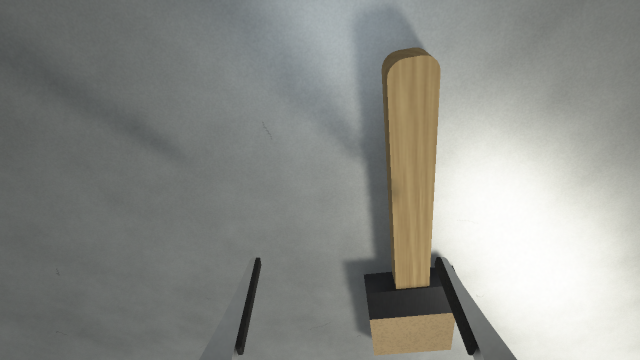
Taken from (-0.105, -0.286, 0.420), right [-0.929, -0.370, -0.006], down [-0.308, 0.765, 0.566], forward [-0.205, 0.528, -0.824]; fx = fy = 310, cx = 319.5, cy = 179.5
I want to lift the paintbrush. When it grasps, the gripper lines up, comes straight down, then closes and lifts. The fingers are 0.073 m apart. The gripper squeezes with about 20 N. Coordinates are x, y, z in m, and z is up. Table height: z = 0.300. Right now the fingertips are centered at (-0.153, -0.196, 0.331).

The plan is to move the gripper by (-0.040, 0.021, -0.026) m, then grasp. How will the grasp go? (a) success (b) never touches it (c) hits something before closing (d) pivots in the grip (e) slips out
a

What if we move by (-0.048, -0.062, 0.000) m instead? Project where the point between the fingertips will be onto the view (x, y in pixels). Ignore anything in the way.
(548, 184)
